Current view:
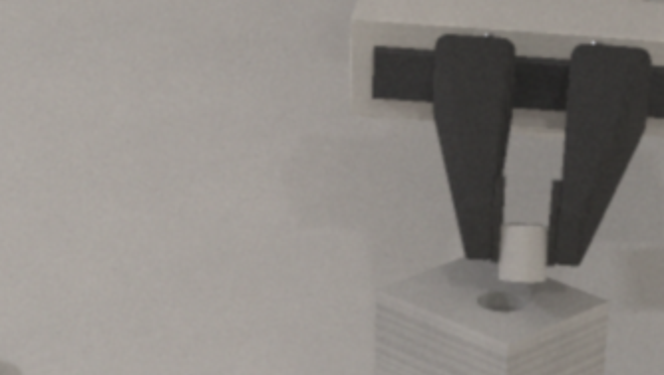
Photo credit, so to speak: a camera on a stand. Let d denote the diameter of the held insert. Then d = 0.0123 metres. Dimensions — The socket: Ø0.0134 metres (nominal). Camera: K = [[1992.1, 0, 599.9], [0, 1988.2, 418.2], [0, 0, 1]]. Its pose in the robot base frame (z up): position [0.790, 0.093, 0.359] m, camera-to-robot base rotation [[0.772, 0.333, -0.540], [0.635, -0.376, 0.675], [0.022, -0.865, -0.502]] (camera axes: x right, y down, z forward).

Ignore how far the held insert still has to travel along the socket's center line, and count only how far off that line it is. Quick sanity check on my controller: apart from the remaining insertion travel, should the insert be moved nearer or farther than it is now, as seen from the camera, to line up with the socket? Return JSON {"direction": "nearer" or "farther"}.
{"direction": "farther"}
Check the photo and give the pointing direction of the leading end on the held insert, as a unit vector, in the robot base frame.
[0.19, -0.27, -0.94]
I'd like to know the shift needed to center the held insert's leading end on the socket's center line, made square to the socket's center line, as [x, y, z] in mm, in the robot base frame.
[-7.4, 1.0, -0.1]
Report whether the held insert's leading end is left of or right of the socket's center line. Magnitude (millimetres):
5.0 mm right
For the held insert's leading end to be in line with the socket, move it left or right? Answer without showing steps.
left
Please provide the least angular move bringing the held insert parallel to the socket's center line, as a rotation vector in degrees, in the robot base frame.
[11, 11, -1]
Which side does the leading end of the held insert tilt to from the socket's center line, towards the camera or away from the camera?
towards
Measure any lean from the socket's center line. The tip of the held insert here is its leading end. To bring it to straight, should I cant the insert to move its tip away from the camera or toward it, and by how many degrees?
Tip away from the camera, 16°
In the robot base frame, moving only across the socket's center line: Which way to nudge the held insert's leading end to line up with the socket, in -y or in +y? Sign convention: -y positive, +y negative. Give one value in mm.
-1.0
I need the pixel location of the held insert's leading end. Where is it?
[522, 279]
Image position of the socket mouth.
[501, 301]
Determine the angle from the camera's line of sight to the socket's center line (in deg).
66
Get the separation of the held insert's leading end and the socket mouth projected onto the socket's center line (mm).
9.2
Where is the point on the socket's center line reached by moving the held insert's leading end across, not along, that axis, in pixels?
[503, 269]
